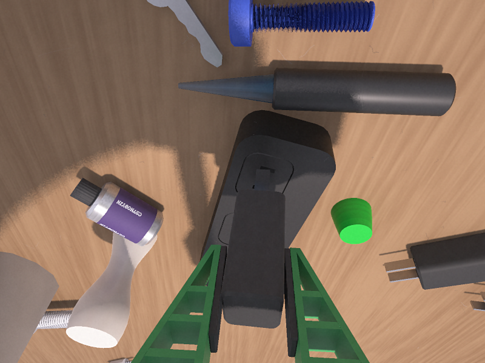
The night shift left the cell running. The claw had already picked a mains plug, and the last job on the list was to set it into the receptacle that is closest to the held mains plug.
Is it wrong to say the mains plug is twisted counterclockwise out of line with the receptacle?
No

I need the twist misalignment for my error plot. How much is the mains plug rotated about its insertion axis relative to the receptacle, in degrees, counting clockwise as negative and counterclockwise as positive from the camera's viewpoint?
15.5°

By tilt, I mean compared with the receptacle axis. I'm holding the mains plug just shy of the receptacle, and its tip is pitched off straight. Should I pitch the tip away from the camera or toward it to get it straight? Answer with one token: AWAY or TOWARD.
AWAY

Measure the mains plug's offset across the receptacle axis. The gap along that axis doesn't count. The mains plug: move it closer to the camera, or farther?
Farther
